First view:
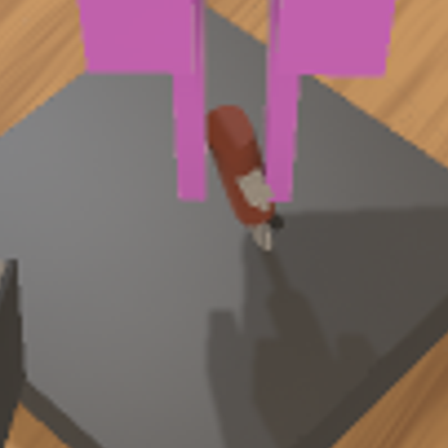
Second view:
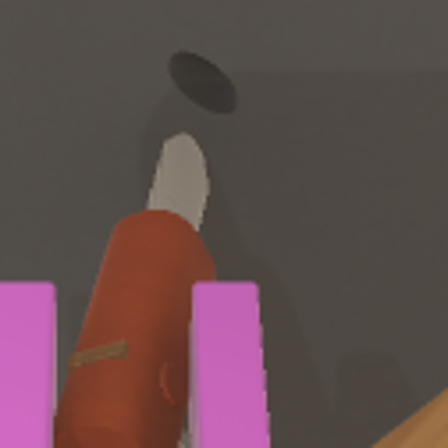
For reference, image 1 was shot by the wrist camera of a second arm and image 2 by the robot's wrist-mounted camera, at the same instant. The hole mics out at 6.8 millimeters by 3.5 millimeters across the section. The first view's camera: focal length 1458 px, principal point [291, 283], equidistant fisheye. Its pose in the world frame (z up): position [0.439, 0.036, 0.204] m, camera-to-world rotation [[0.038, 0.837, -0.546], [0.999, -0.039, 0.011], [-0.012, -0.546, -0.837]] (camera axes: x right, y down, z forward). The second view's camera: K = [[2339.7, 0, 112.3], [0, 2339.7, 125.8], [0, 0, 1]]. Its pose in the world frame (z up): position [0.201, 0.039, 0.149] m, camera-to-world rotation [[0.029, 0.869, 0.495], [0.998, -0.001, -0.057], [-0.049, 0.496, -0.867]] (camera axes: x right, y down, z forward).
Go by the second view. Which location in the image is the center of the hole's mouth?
[203, 83]
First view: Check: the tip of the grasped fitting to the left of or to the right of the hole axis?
Left
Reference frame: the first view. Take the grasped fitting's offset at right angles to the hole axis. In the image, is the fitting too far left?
Yes
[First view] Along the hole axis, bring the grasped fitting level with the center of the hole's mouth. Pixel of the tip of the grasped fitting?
[264, 244]
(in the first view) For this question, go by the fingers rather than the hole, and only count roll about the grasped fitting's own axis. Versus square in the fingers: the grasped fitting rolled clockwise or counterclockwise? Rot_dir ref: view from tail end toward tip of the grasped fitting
Counterclockwise
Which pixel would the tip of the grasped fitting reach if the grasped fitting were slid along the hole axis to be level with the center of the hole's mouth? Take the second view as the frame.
[190, 149]
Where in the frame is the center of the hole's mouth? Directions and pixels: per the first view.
[269, 217]
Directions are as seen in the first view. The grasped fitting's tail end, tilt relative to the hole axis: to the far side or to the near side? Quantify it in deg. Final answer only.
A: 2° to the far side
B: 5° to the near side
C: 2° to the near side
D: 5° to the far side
B
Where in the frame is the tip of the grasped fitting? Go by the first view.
[264, 243]
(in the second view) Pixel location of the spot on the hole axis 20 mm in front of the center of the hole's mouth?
[198, 222]
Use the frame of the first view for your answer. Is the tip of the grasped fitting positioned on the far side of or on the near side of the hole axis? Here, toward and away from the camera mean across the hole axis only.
Near side
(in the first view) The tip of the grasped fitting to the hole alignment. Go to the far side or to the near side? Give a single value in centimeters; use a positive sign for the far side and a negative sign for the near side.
0.58
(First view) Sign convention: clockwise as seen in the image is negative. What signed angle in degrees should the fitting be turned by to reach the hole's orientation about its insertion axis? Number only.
21
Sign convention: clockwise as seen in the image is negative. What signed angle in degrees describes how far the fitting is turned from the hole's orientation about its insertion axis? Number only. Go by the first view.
-21
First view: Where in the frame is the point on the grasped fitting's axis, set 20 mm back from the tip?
[245, 185]
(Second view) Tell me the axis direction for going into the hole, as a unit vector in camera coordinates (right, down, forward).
[0.05, -0.50, 0.87]
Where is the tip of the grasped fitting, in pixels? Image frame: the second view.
[190, 151]
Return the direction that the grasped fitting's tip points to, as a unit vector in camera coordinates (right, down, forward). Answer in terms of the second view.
[0.18, -0.56, 0.81]
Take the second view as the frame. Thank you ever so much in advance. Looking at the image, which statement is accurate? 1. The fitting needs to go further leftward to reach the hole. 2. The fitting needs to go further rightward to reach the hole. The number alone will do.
2
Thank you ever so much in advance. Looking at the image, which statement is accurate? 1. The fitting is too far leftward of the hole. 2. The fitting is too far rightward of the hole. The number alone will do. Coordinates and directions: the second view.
1
